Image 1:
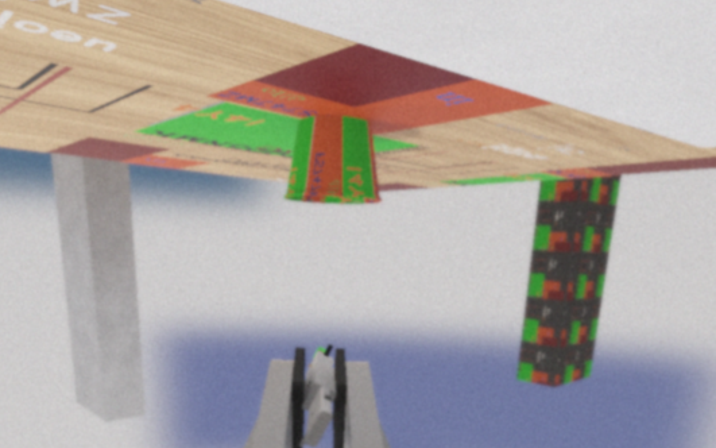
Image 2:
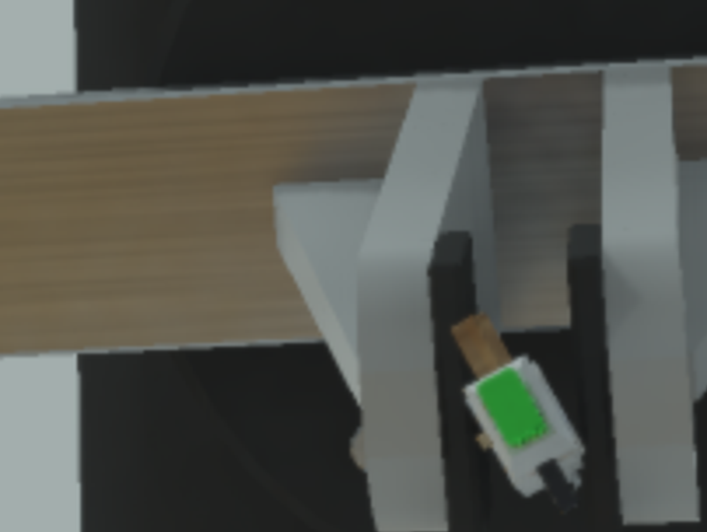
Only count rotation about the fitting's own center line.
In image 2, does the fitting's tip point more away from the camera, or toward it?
toward
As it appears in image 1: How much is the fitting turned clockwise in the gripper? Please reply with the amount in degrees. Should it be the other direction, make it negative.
+26
